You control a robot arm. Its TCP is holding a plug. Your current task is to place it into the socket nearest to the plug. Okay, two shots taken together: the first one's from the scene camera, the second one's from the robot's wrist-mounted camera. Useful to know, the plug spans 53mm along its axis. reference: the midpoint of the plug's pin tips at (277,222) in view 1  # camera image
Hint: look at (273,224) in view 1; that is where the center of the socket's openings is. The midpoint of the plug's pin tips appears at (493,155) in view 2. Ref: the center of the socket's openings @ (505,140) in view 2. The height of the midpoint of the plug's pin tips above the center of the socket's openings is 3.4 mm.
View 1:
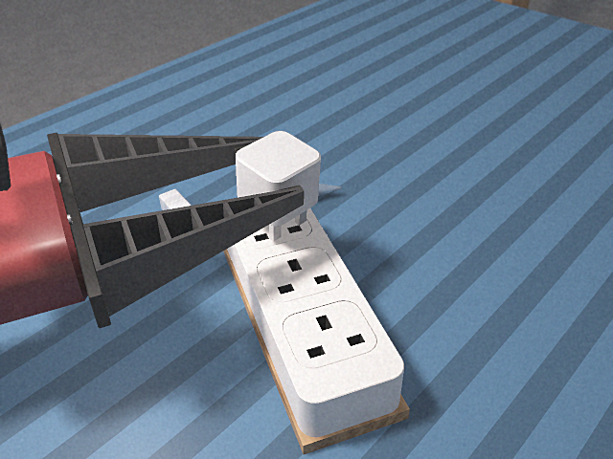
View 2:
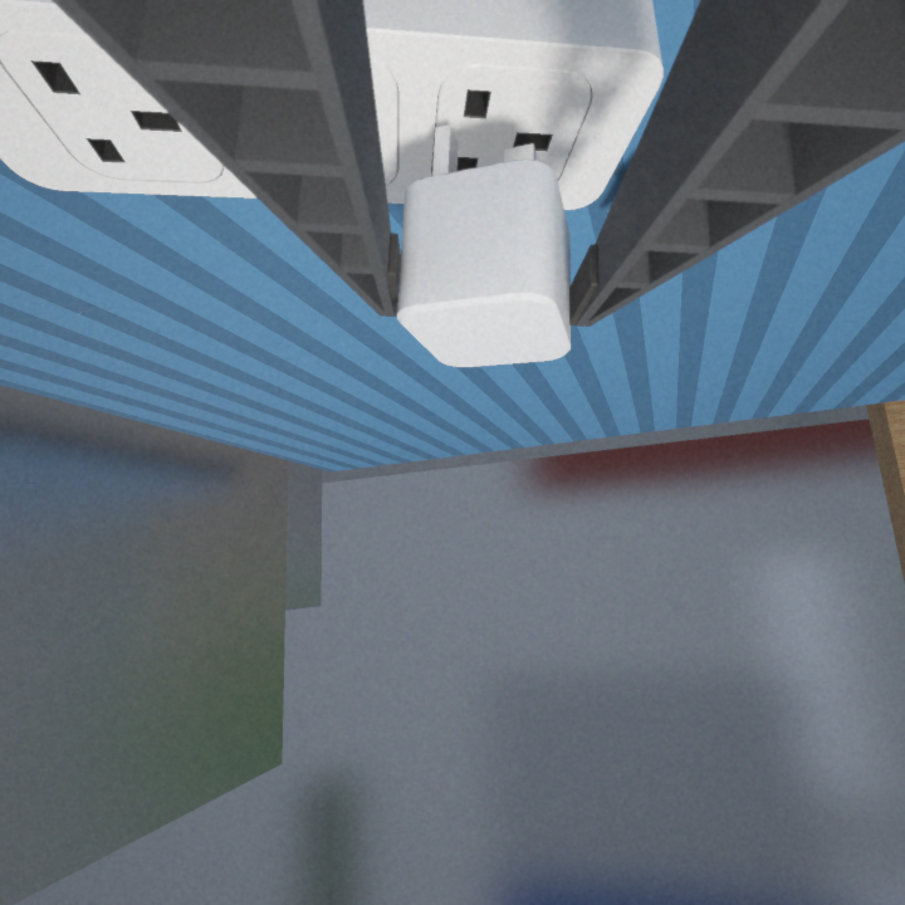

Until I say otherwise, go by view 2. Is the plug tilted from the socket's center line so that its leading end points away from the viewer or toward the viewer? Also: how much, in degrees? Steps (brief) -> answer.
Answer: If it were straight, the plug would be seen about 49° from end-on
It's seen about 51° from end-on
Its rear end leans 51 - 49 = 2° away from the viewer, so its leading end points toward the viewer
So: Toward, 2 degrees

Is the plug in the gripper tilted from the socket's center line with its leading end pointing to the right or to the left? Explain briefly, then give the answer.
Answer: Leading end at (493,155)
50 mm back along its center line: (488,327)
If it were straight, that would be at (505,324)
The difference has a component of 16.6 px to the left
At about 3.93 px/mm, that's 16.6 / 3.93 = 4.2 mm
Its rear end leans asin(4.2 / 50) = 5° that way, so its leading end points to the right
So: Right

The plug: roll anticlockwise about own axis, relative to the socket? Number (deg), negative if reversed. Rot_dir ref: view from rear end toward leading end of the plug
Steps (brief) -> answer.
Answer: Across its leading end, its midline runs from (453,163) to (534,147)
Matched to the socket, that would run from (451,150) to (534,160)
So it's rolled about 25° anticlockwise
So: 25
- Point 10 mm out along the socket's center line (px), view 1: (272,212)
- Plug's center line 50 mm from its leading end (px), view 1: (278,158)
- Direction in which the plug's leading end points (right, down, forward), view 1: [-0.05, 0.72, 0.69]
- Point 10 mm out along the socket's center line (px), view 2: (508,172)
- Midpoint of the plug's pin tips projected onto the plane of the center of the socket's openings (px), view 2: (492,145)
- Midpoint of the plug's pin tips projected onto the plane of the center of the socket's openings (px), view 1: (277,226)
